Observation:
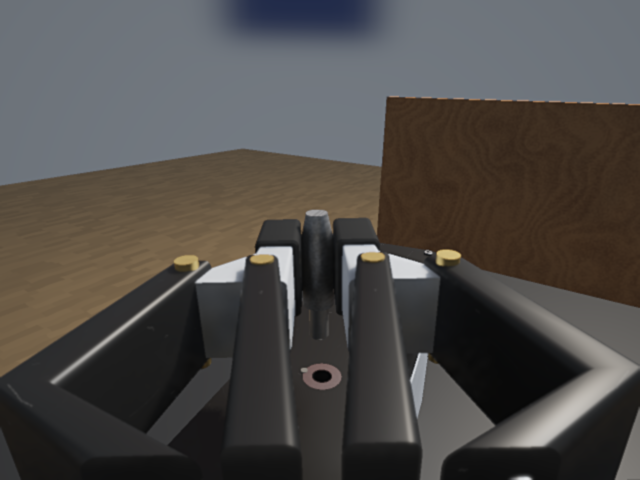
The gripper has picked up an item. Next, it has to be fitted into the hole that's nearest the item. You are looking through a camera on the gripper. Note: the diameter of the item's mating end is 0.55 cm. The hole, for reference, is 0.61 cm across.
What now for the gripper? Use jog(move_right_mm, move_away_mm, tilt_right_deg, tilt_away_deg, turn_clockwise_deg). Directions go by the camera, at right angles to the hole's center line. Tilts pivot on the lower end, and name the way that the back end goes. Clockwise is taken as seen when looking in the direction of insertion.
jog(1.1, -0.8, 2, 0, 0)
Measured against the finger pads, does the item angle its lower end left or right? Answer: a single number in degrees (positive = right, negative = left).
0
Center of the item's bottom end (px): (319, 336)
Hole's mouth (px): (322, 376)
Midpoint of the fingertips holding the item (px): (317, 253)
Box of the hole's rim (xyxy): [311, 369, 332, 383]
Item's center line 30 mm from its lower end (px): (317, 240)
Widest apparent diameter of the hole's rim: 20 px
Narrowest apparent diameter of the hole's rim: 13 px
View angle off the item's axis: 56°
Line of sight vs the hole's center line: 51°
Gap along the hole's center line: 1.3 cm
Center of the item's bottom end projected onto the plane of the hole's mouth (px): (318, 374)
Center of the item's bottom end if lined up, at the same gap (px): (322, 338)
